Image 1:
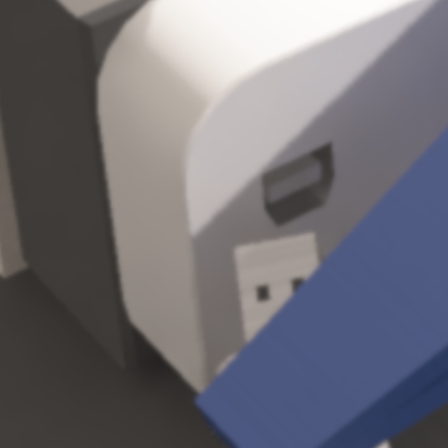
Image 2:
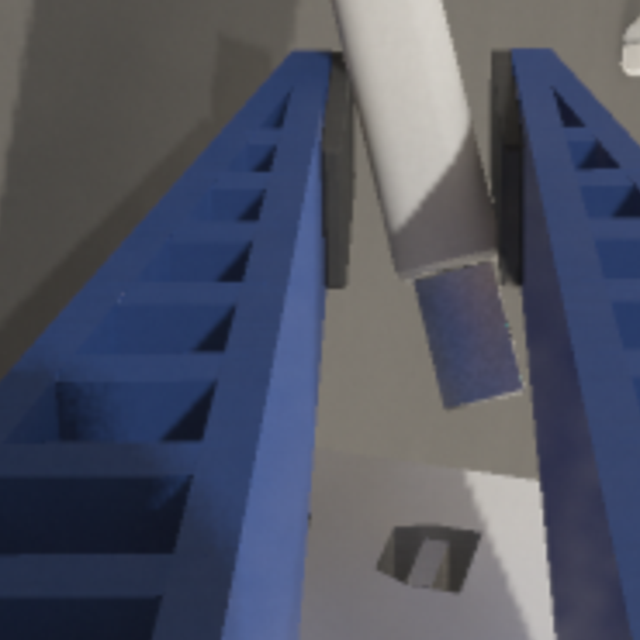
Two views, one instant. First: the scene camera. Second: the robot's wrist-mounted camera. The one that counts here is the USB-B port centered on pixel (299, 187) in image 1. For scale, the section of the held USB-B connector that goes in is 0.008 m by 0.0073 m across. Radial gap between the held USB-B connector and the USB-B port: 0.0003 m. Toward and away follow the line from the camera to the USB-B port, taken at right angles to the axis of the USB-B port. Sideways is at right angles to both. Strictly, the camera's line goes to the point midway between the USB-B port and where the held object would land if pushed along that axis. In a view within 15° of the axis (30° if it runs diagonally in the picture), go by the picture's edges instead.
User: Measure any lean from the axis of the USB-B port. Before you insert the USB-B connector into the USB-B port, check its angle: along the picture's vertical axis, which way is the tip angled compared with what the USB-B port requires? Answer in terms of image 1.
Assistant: Up
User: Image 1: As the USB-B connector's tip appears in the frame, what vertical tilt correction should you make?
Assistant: Tip tilted down
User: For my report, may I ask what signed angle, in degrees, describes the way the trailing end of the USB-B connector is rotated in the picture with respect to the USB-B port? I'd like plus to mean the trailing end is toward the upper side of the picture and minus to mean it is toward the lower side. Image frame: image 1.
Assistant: -33°
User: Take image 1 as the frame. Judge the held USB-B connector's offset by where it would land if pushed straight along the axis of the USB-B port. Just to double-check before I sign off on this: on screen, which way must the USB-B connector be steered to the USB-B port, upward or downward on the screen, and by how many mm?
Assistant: Upward, 6.2 mm
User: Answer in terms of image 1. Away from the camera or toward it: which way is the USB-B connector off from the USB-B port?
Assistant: toward
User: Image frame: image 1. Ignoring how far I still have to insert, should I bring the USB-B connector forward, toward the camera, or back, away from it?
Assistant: I should bring it back.
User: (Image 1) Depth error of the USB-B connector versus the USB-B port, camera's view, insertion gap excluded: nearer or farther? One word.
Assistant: nearer
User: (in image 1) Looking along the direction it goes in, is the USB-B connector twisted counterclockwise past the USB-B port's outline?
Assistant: Yes.
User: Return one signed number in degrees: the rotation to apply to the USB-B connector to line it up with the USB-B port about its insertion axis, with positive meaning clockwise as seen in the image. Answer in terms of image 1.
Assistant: 15
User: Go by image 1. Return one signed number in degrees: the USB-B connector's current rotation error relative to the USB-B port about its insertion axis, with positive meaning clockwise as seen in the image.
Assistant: -15
